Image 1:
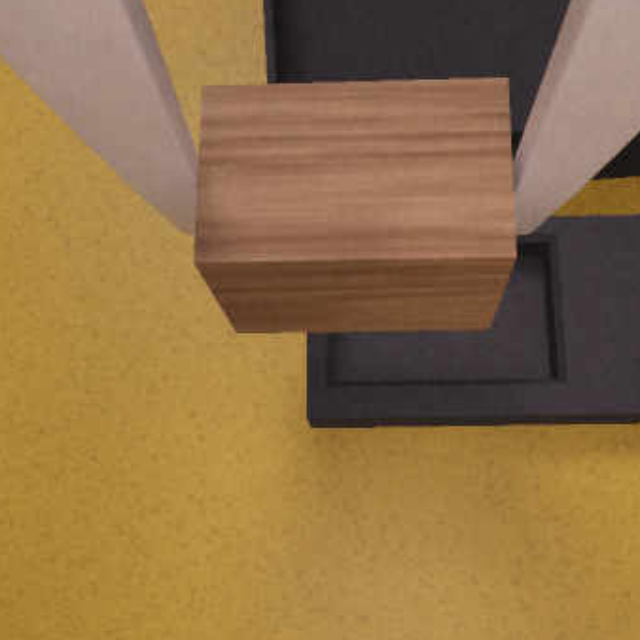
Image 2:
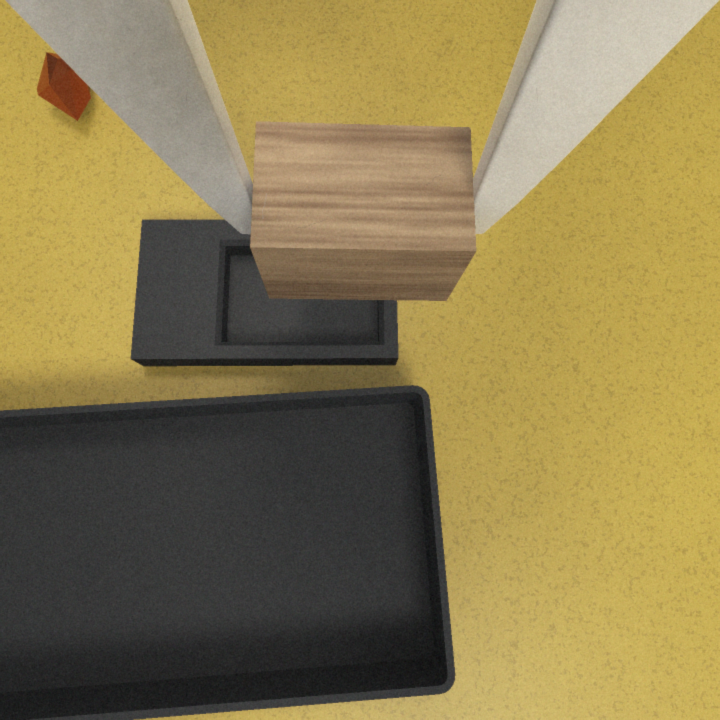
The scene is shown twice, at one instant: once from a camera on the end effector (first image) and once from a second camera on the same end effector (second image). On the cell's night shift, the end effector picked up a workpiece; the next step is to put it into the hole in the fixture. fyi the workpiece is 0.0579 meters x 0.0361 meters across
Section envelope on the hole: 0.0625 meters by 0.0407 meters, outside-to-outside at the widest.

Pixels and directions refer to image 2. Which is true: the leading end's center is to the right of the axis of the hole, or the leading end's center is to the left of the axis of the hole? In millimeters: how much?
22.5 mm right
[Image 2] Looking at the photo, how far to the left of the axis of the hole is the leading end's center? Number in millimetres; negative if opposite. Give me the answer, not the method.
-22.5
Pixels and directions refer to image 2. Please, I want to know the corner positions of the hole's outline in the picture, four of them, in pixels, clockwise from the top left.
(224, 244), (377, 244), (379, 340), (220, 340)
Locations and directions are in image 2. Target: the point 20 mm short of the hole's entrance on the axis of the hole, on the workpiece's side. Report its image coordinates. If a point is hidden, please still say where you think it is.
(296, 272)
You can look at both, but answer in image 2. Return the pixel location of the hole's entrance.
(300, 291)
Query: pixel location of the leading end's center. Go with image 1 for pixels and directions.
(361, 258)
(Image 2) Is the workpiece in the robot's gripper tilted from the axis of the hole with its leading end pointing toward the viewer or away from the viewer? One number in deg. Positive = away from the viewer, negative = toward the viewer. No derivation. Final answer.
0
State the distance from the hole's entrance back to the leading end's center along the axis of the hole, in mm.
38.5
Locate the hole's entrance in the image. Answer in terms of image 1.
(444, 308)
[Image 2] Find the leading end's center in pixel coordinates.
(358, 248)
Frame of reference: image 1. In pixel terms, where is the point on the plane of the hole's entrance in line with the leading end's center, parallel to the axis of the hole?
(364, 314)
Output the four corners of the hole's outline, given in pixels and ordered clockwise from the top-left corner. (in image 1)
(333, 243), (551, 239), (560, 376), (333, 379)
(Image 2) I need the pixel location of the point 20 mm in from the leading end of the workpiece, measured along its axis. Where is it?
(361, 220)
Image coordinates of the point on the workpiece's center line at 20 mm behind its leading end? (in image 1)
(358, 218)
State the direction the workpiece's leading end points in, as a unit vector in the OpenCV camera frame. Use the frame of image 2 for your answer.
[-0.04, 0.21, 0.98]
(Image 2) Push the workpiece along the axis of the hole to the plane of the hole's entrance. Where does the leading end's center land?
(356, 288)
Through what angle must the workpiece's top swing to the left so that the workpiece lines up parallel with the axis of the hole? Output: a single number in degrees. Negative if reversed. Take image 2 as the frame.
1
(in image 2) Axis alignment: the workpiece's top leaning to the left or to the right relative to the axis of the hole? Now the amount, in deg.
1° right
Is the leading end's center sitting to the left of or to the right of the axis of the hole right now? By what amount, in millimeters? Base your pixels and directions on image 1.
22.1 mm left
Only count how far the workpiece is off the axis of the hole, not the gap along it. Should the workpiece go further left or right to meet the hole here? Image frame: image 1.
right
